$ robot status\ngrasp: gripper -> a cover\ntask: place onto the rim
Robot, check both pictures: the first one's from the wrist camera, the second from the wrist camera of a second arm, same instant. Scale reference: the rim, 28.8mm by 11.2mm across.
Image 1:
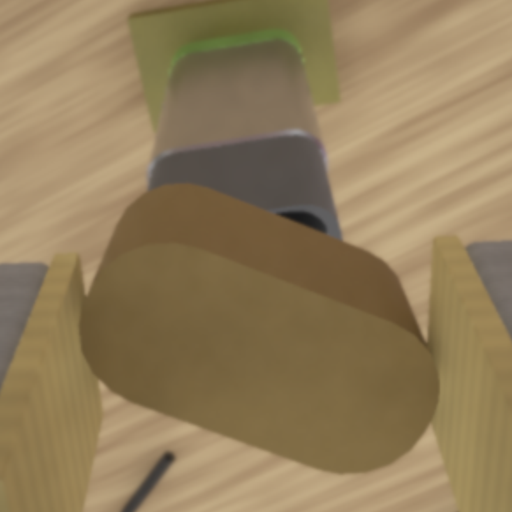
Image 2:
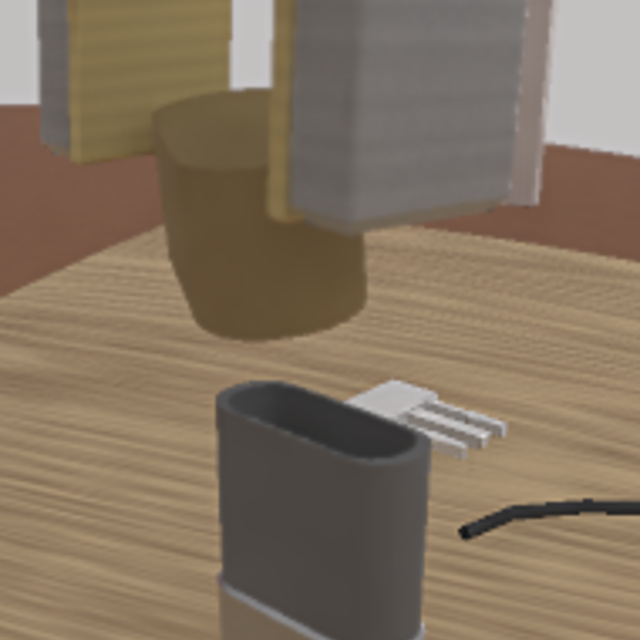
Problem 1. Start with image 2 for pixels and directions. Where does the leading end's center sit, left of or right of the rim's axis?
Left
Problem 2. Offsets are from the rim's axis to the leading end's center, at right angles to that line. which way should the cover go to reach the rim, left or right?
right
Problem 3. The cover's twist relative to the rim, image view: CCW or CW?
CW
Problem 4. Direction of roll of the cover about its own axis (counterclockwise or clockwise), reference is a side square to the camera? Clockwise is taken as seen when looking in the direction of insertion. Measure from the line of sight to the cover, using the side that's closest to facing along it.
Counterclockwise
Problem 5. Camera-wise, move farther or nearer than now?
Farther
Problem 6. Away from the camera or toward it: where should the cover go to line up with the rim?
Away from it
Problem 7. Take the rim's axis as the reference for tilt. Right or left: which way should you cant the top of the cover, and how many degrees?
Right, 6 degrees
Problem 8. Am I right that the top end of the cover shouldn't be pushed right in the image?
No
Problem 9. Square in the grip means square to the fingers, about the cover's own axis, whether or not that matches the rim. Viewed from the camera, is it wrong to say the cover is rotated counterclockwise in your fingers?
Yes
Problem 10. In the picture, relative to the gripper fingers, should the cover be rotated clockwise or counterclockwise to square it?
It should be rotated counterclockwise.
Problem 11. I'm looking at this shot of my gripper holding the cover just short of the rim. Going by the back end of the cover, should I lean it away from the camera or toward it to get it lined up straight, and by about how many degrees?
Away from the camera, 5°
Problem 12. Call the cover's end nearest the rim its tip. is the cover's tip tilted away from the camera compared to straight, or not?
yes
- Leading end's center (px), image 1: x=258, y=283
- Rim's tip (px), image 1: x=237, y=251
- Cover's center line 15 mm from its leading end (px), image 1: x=260, y=354
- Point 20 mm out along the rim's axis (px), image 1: x=237, y=344
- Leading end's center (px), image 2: x=261, y=275
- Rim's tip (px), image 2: x=319, y=418
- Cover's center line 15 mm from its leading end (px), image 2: x=248, y=139
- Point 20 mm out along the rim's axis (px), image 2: x=323, y=247
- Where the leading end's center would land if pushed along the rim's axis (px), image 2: x=261, y=425
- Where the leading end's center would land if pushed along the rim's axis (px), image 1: x=255, y=210
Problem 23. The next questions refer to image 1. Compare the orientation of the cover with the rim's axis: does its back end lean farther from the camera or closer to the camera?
Closer
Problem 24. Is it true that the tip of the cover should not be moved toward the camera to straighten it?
No
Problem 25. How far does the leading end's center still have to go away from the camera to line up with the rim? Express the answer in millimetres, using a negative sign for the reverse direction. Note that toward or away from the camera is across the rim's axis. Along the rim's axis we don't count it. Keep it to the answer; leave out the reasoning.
6.2
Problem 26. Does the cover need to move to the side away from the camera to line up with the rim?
Yes
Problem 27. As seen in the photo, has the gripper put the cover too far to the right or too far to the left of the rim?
It has put it too far to the right.
